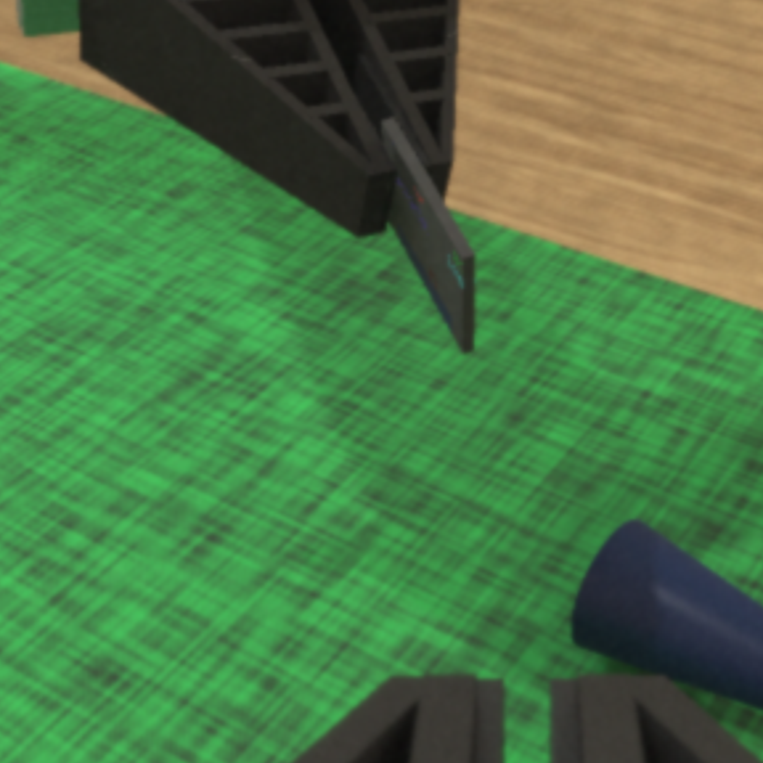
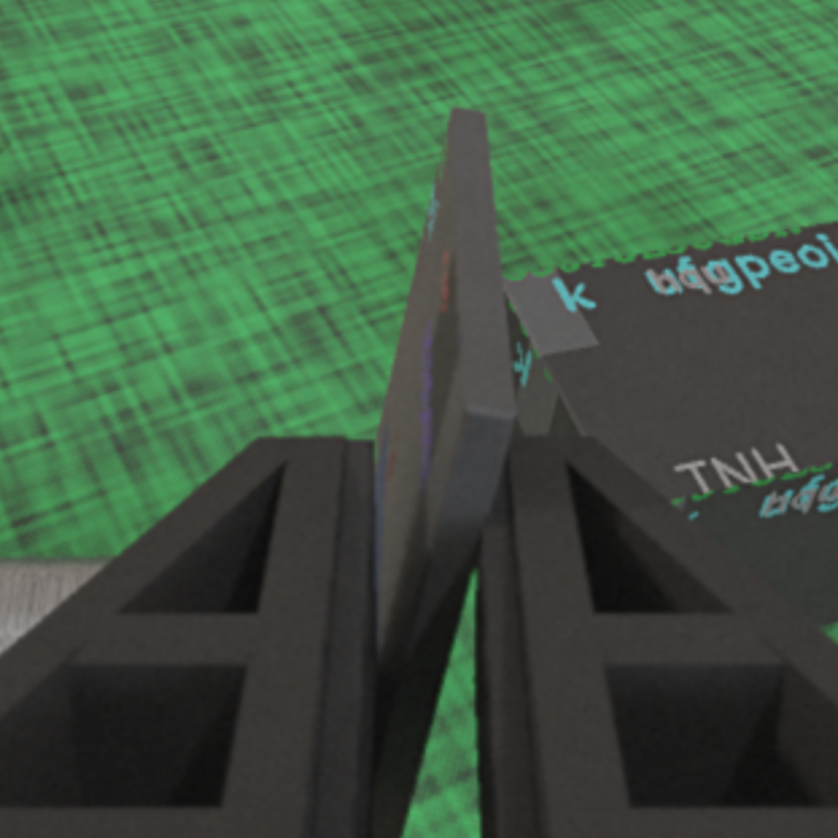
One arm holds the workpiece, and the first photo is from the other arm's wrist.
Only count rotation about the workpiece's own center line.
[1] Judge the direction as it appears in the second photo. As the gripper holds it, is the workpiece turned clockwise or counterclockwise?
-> Clockwise

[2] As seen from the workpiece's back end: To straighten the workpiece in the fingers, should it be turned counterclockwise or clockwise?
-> Counterclockwise

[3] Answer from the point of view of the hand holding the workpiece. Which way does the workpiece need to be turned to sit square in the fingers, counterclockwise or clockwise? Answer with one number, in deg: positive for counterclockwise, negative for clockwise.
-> 12

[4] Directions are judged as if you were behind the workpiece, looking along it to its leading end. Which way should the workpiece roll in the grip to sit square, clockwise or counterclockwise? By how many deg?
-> Counterclockwise, 12°
